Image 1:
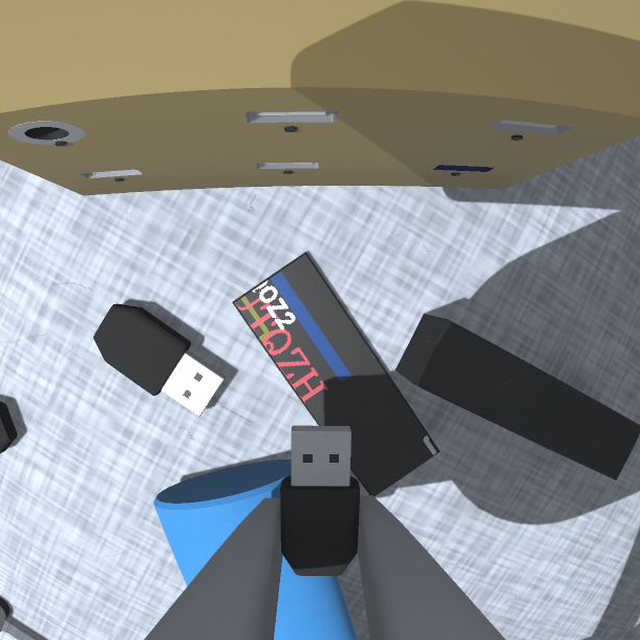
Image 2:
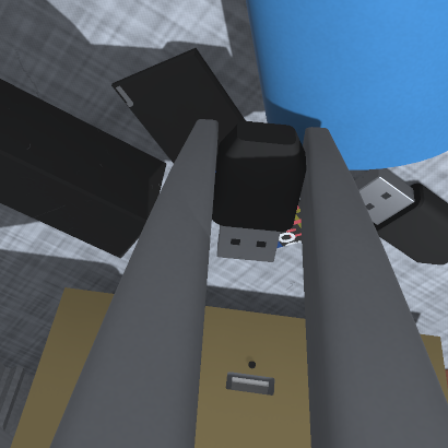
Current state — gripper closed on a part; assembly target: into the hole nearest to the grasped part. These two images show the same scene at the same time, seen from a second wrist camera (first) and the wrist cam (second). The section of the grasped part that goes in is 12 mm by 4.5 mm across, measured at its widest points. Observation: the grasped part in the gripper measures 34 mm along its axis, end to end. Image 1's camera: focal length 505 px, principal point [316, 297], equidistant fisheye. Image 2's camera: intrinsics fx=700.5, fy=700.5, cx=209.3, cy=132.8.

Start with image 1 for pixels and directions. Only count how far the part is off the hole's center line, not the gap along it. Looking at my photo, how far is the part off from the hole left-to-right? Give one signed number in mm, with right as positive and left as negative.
+5.3 mm

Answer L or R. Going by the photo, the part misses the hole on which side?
R

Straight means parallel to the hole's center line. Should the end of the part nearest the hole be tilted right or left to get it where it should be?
left

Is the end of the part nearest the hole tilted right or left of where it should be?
right
